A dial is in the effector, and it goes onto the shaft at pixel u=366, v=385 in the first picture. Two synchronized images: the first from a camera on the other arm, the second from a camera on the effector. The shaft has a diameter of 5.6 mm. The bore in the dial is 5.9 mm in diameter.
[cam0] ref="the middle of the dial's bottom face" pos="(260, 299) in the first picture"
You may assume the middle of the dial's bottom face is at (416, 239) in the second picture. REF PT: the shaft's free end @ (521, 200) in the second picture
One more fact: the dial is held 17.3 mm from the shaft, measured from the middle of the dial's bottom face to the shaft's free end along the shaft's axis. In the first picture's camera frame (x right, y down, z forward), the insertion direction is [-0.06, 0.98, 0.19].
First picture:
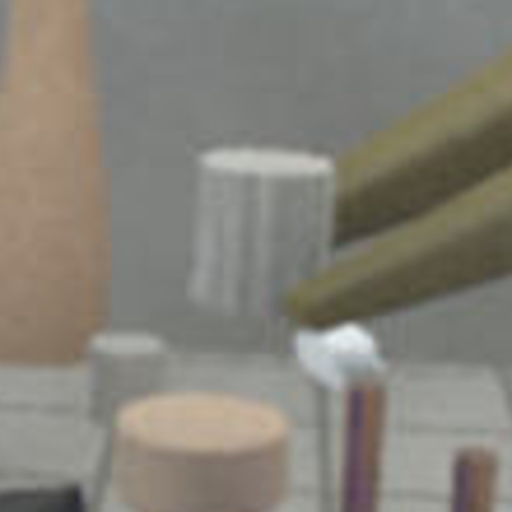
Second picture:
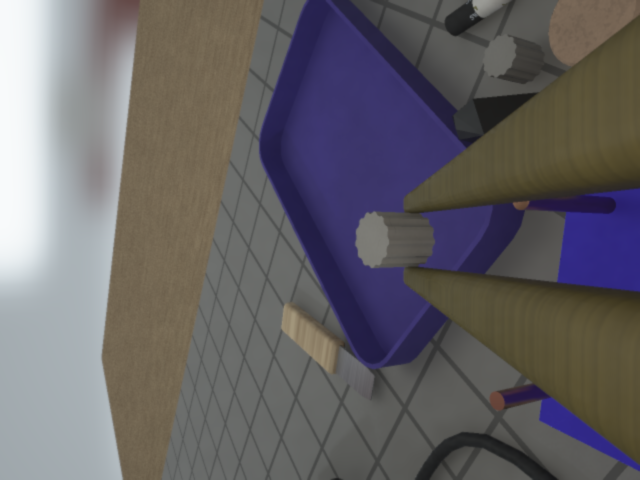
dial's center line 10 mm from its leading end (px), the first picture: (264, 221)
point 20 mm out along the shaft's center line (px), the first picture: (375, 244)
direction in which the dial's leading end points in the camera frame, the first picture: [-0.06, 0.98, 0.19]
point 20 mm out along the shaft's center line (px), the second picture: (472, 197)
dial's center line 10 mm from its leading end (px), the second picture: (391, 239)
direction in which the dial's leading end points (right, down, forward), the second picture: [0.86, 0.00, 0.51]
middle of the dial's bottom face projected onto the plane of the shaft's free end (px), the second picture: (456, 239)
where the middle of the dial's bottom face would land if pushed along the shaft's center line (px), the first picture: (253, 432)

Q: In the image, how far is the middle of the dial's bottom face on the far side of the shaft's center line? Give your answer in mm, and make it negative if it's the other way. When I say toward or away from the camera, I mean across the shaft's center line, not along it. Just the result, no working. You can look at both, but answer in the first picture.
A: -23.7

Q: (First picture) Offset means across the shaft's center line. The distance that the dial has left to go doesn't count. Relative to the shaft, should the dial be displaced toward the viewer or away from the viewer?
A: Away from the viewer

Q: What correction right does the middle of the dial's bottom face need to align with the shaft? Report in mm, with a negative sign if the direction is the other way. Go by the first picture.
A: 14.5
